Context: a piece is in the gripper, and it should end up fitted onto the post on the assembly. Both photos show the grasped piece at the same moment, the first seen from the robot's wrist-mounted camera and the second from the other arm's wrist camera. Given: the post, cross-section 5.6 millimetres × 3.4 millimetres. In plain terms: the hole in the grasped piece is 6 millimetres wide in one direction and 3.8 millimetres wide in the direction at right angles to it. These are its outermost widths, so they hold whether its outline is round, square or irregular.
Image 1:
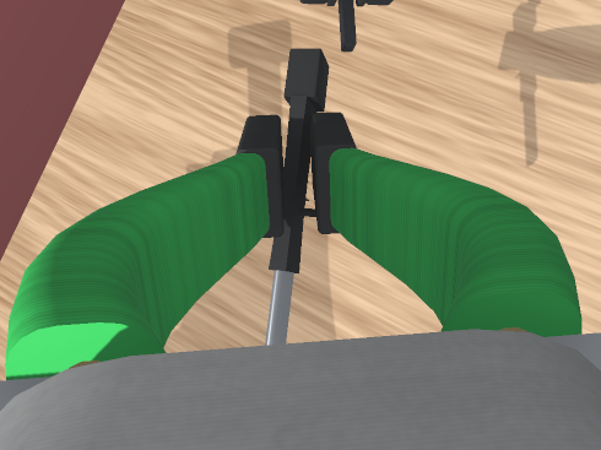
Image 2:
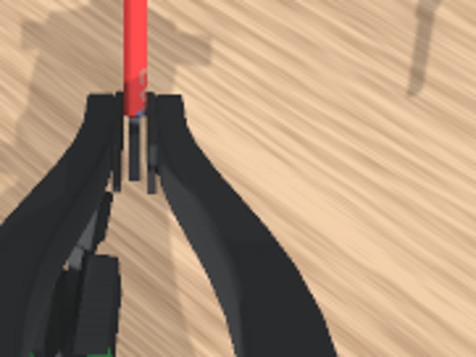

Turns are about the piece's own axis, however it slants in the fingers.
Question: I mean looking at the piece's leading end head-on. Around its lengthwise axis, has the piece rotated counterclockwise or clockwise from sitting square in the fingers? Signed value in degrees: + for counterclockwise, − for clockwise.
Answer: -14
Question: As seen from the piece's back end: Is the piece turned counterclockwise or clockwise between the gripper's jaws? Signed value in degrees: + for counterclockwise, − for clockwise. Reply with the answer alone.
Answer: 14
